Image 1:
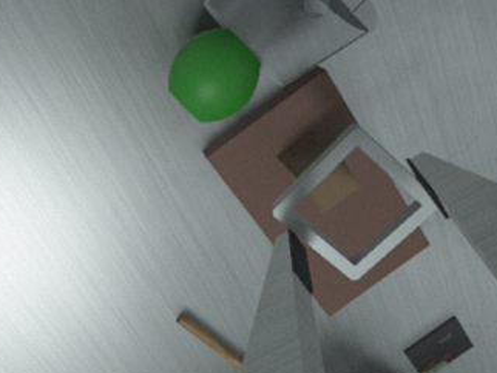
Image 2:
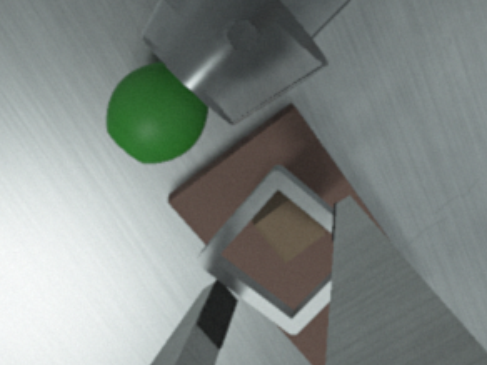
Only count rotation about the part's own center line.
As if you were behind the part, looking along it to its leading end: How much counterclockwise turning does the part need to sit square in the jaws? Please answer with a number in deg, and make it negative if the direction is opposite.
-14
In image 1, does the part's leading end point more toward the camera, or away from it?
away
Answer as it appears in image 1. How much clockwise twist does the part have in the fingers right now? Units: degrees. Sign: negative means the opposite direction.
-14
